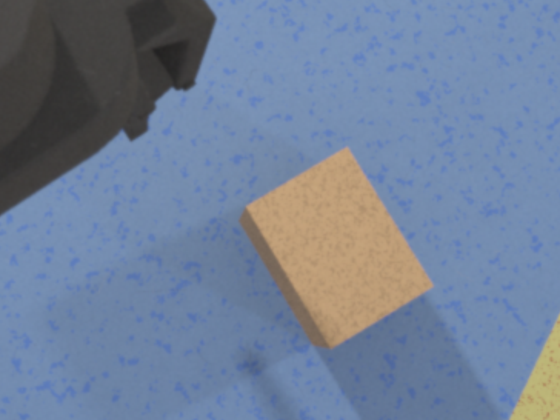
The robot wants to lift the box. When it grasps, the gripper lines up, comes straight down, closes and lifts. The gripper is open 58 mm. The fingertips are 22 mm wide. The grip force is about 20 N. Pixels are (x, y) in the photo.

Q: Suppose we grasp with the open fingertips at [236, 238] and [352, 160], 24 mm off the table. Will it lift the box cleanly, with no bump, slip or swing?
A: Yes
